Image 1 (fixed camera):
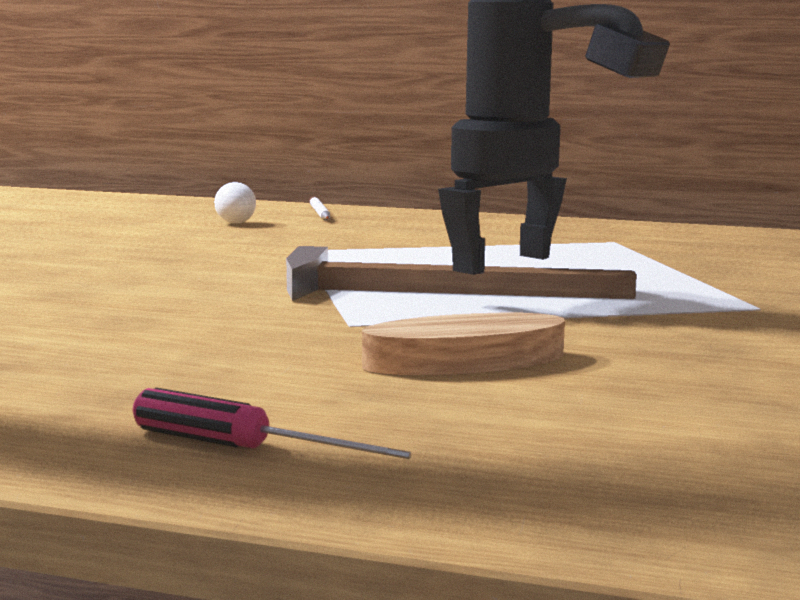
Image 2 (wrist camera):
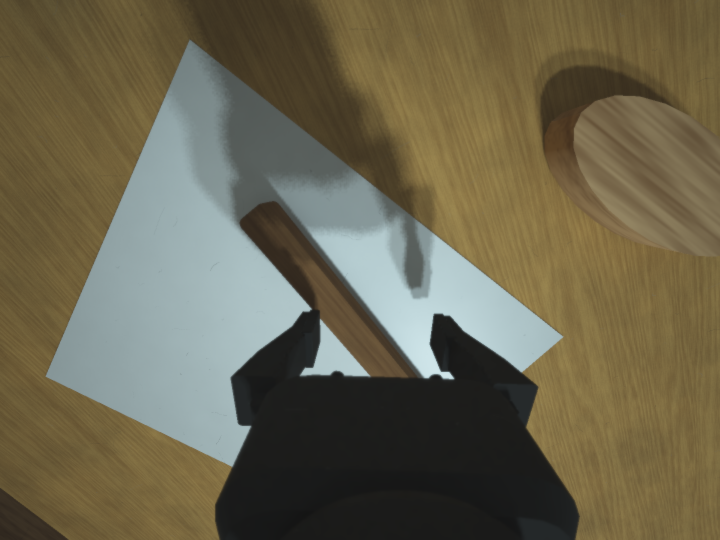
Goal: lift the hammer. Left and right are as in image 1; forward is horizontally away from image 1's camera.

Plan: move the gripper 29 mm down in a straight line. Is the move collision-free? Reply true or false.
false
